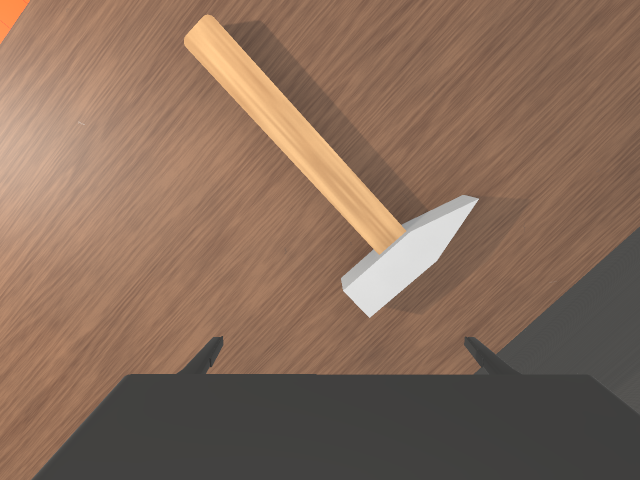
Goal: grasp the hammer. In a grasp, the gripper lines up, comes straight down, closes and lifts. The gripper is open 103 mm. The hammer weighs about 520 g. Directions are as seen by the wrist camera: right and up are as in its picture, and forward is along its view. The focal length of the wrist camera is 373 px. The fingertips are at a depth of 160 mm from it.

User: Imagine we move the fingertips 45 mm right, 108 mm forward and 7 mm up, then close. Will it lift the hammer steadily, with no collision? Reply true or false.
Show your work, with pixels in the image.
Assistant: Open fingertips: [325, 290] and [468, 290]
Their height above the table: 11 mm
Way in: clear.
The fingers overlap it by 16 mm from their tips.
They meet a corner or a slope.
That's too steep for friction to hold.
Answer: false

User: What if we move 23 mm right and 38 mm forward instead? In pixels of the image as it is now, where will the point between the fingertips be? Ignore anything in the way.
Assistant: [381, 321]

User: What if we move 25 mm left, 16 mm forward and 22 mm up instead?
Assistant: [288, 283]

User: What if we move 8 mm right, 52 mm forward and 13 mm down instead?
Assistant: [352, 338]

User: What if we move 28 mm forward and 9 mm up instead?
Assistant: [340, 308]

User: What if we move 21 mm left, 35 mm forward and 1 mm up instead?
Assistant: [298, 320]

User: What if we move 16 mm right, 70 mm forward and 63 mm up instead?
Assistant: [362, 206]

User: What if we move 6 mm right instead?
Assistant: [357, 340]

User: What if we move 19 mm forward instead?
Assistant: [341, 329]
